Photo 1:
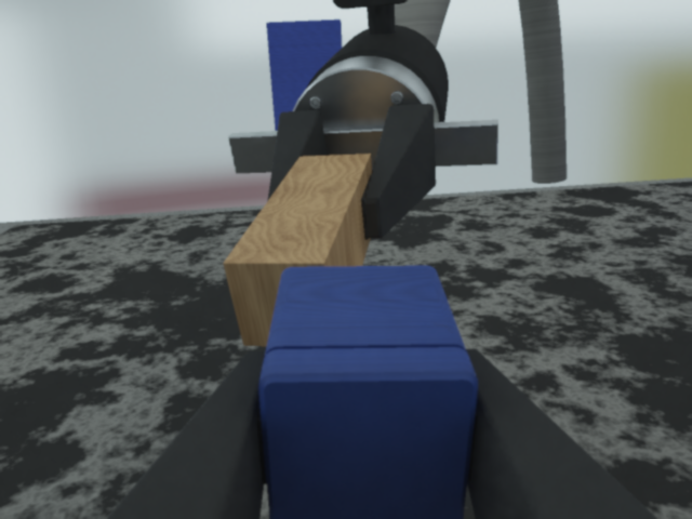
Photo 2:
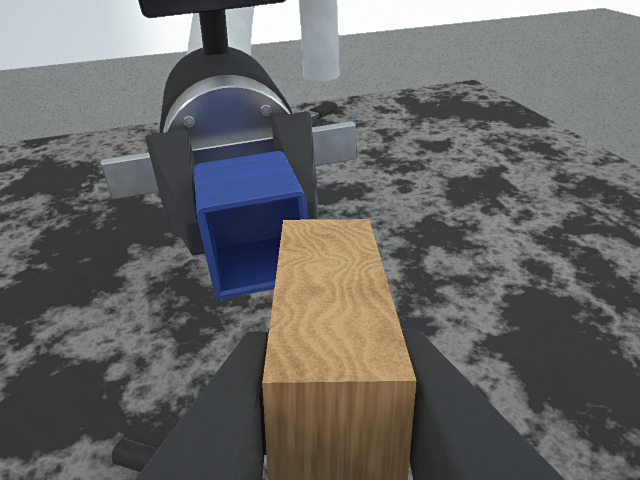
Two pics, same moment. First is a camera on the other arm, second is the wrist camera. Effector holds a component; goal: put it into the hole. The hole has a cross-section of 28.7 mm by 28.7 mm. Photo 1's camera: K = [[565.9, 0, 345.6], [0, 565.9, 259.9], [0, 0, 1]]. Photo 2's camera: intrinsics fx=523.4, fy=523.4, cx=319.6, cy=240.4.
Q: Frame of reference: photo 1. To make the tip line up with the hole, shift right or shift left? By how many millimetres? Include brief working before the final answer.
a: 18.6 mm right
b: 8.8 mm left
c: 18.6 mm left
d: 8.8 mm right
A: Tip at (281, 307), hole at (358, 334)
Gap along the axis ≈ 13.5 mm
Pushed straight in, it lands at (275, 336)
Its miss has a component of 82.8 px left
Scale that way ≈ 4.44 px/mm
Offset = 82.8 / 4.44 = 18.6 mm
So: a
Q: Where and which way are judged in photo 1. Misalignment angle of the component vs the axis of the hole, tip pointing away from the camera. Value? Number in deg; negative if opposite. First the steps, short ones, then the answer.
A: Tip at (281, 307)
50 mm back along its center line: (324, 218)
If it were straight, that would be at (294, 233)
The difference has a component of 18.5 px toward the camera
At about 2.88 px/mm, that's 18.5 / 2.88 = 6.4 mm
Its back end leans asin(6.4 / 50) = 7° that way, so its tip points away from the camera
So: 7
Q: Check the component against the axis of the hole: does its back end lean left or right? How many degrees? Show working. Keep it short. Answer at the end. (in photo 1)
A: Tip at (281, 307)
50 mm back along its center line: (324, 218)
If it were straight, that would be at (294, 233)
The difference has a component of 29.3 px right
At about 3.08 px/mm, that's 29.3 / 3.08 = 9.5 mm
Its back end leans asin(9.5 / 50) = 11° that way, so its tip points left
So: right, 11 deg
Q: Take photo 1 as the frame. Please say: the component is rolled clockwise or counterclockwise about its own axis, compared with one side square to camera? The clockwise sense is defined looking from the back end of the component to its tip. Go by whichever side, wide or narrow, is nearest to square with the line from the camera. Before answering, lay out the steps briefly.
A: Across its tip, its midline runs from (233, 306) to (330, 307)
Square to the camera, that would run from (235, 285) to (327, 328)
So it's rolled about 30° clockwise
So: clockwise
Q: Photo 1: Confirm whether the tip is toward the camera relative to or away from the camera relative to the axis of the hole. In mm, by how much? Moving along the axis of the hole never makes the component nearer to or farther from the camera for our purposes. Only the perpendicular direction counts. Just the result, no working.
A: away, 1.7 mm
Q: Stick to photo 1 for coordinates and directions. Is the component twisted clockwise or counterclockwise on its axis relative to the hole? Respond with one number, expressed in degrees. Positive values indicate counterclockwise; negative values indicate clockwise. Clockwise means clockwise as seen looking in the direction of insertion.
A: -5
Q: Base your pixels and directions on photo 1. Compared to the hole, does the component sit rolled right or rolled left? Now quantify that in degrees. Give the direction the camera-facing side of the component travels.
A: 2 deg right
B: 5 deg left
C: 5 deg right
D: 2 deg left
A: B
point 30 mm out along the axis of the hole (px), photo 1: (354, 276)
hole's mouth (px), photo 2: (259, 247)
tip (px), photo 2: (326, 258)
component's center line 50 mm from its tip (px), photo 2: (333, 357)
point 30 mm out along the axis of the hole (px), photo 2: (273, 301)
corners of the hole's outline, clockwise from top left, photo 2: (205, 215), (298, 199), (307, 276), (221, 293)
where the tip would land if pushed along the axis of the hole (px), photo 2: (316, 237)
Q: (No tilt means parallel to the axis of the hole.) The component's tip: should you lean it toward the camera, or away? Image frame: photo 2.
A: toward
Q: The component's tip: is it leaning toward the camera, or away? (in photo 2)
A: away
